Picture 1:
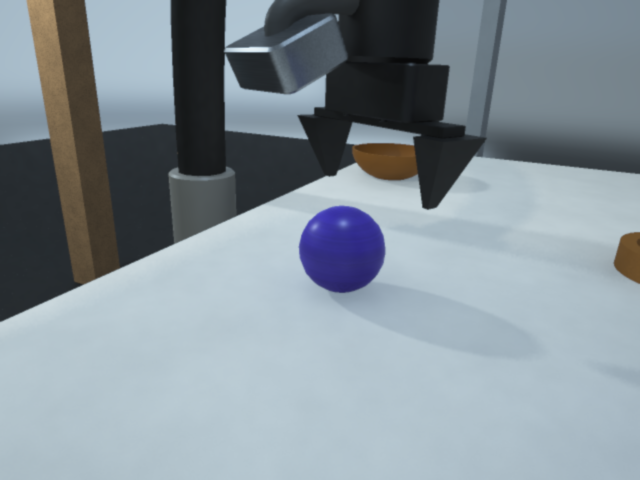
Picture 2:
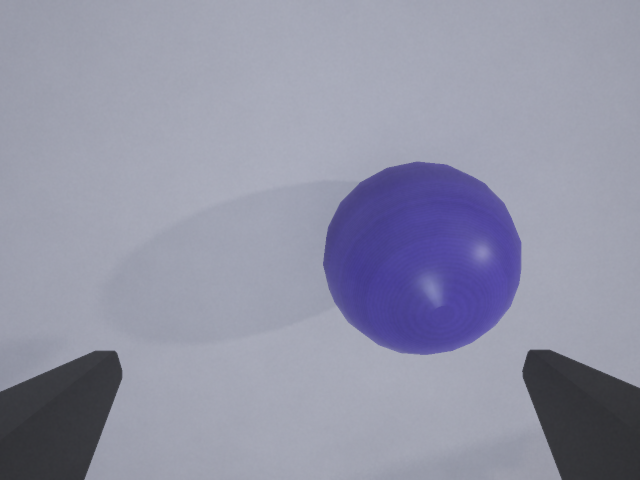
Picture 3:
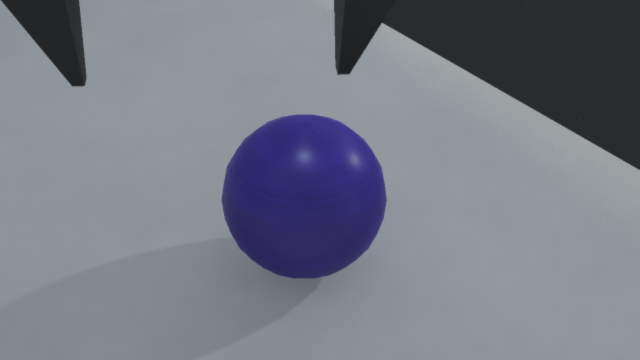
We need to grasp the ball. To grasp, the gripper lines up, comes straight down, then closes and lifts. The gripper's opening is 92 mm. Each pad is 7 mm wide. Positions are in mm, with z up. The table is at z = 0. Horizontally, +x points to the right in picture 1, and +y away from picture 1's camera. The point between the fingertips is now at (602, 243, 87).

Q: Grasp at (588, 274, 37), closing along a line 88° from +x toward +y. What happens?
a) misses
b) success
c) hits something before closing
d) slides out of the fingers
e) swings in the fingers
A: b
